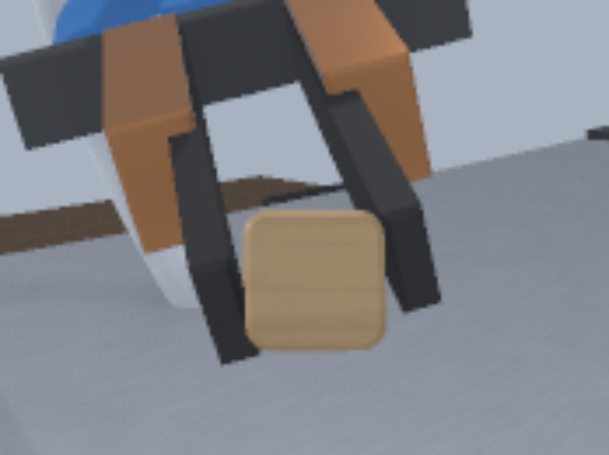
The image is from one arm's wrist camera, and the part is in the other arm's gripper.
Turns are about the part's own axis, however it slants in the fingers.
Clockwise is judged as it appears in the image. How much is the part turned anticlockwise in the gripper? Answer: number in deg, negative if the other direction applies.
-15

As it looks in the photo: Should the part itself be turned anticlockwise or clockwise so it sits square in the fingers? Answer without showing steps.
Anticlockwise
